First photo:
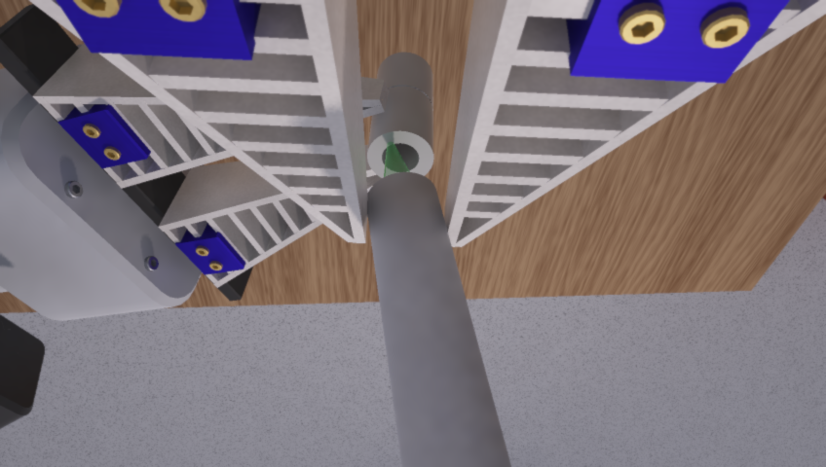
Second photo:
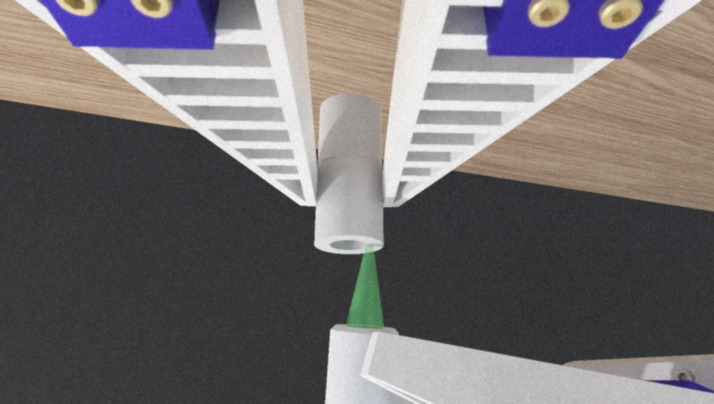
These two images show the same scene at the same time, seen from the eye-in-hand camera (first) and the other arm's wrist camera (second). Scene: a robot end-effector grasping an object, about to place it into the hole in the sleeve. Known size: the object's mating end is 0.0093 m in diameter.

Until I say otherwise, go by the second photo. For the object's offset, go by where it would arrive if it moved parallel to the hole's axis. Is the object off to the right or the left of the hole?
It's off to the right.

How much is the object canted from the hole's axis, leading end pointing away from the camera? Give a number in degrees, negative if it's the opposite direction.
-9

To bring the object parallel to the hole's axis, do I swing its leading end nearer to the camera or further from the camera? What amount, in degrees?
9° further

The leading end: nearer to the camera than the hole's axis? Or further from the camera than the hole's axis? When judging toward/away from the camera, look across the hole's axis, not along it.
Nearer

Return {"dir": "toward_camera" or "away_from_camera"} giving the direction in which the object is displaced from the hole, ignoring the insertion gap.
{"dir": "toward_camera"}

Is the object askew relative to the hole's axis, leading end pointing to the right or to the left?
Right

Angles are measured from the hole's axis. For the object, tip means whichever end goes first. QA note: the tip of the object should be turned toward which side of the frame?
Left
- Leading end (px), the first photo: (390, 144)
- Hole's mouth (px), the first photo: (400, 158)
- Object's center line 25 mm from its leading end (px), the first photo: (404, 211)
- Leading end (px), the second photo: (369, 245)
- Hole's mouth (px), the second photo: (349, 245)
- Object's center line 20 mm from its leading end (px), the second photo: (364, 327)
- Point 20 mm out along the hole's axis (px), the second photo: (347, 325)
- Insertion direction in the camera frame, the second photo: [0.00, -0.93, 0.37]
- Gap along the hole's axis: 0 mm
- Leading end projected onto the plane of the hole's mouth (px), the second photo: (369, 244)
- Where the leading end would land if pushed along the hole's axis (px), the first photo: (390, 143)

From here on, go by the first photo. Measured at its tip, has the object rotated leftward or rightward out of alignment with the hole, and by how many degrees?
Leftward, 10°
